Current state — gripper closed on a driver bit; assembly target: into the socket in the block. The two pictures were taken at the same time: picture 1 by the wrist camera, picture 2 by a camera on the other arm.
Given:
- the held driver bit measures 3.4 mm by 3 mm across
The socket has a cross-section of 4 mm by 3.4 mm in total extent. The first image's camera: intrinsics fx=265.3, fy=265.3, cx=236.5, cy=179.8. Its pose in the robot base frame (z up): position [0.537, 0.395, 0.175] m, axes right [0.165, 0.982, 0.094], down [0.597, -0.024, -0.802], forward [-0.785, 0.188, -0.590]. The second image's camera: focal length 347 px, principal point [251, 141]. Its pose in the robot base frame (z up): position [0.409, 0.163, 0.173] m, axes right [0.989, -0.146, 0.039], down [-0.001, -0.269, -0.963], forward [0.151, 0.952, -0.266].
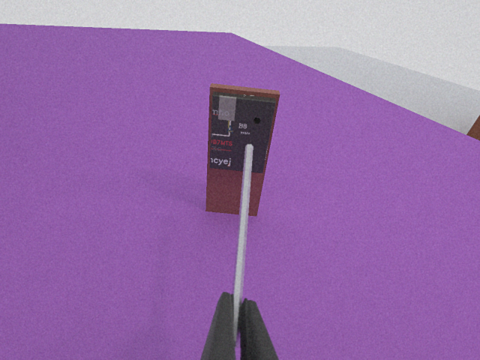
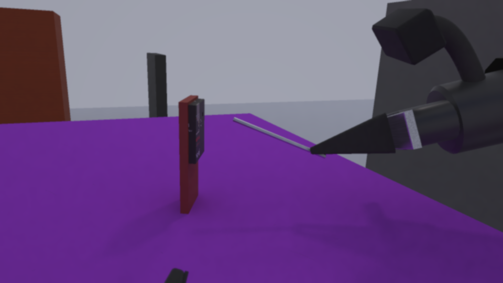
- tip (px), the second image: [233, 119]
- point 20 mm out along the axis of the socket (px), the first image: [257, 138]

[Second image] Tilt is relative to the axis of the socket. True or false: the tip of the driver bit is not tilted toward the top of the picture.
False

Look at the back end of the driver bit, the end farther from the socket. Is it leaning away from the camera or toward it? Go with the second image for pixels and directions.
Away
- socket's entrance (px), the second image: [202, 114]

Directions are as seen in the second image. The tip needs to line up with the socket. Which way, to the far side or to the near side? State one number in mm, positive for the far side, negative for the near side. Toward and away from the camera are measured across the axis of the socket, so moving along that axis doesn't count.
3.2

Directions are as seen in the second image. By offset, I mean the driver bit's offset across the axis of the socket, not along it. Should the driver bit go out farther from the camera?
Yes

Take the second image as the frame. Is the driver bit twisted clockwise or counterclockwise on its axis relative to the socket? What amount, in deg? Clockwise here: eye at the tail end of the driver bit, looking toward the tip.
Can't tell exactly from this view: probably between 1° counterclockwise and 39° counterclockwise. A closer look or another angle would help.
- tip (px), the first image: [249, 146]
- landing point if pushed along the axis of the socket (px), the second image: [201, 117]
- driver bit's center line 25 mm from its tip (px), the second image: [263, 131]
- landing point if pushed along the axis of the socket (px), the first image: [249, 123]
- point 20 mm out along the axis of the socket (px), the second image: [228, 115]
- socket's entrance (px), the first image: [257, 120]

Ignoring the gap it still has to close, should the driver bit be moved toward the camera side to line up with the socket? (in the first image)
Yes
